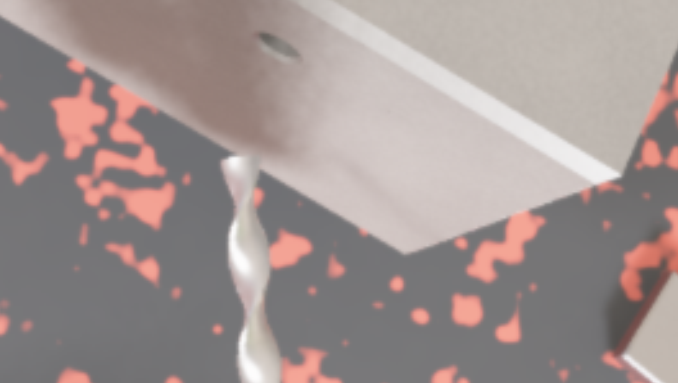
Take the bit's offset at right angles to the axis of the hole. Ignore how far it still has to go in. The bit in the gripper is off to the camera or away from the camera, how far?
Away from the camera, 11.8 mm.

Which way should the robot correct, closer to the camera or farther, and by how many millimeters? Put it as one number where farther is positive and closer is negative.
-11.8 mm

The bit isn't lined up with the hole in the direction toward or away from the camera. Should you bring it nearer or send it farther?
Nearer

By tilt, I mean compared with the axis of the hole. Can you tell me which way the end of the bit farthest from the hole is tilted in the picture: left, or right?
Right

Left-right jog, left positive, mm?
2.7 mm
